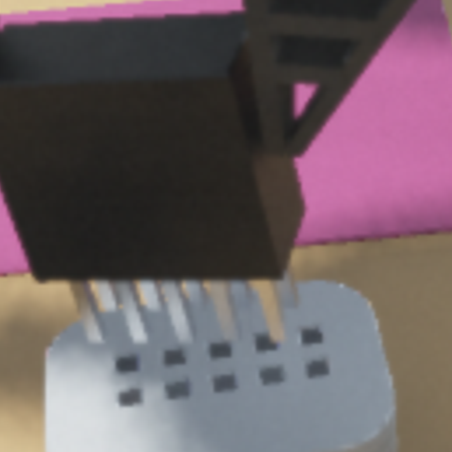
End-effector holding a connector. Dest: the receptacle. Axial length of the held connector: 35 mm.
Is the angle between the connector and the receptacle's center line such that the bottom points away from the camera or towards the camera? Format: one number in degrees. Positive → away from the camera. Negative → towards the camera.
-3
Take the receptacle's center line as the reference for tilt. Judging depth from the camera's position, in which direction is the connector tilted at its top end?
Away from the camera's position
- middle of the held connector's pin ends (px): (194, 320)
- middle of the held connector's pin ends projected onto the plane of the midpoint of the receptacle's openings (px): (201, 364)
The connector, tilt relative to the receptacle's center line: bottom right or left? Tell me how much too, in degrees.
right, 6 degrees
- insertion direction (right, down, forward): [0.06, 0.80, 0.60]
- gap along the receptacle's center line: 6.5 mm
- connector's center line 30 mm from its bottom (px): (122, 86)
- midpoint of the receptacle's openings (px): (221, 364)
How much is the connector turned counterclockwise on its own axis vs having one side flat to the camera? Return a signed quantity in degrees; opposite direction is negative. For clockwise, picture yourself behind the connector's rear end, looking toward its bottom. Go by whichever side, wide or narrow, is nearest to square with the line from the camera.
-27
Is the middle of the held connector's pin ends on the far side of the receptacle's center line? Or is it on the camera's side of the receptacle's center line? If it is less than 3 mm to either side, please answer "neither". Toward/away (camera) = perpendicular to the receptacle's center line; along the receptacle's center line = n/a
neither
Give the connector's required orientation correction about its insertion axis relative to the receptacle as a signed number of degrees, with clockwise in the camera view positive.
-20°
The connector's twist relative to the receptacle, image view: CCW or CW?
CW
